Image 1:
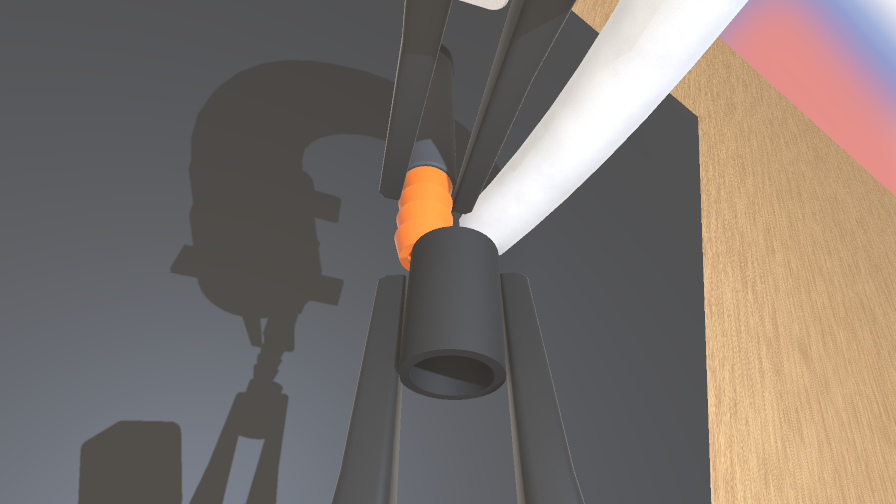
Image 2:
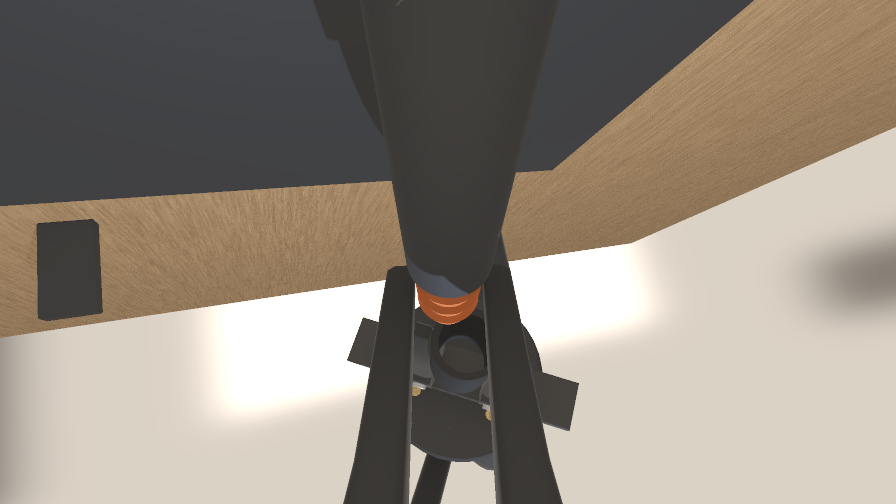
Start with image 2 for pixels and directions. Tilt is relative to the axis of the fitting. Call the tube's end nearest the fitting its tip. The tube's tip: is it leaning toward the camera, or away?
toward

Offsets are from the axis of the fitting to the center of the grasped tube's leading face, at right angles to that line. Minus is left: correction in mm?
-6.2 mm

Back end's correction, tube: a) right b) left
a

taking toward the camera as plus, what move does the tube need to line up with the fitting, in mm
-8.2 mm

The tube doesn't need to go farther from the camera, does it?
Yes, it does.

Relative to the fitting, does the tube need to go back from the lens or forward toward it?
Back from the lens, 8.2 mm.
